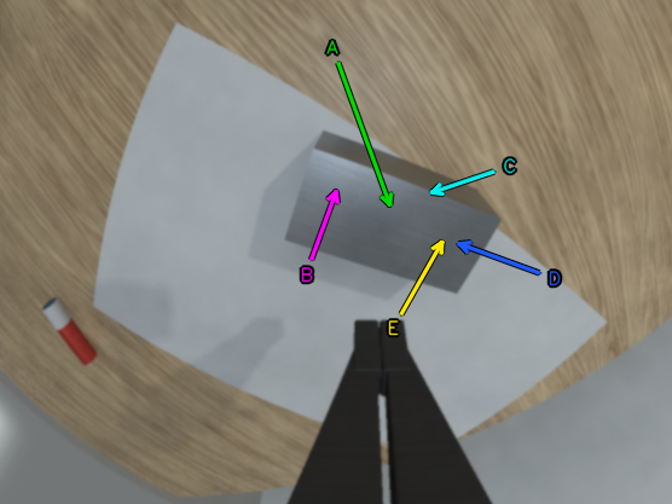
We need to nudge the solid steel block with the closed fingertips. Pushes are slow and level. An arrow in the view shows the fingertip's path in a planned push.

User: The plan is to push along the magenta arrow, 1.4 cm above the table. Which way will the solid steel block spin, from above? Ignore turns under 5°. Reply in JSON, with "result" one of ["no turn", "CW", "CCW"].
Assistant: {"result": "CW"}
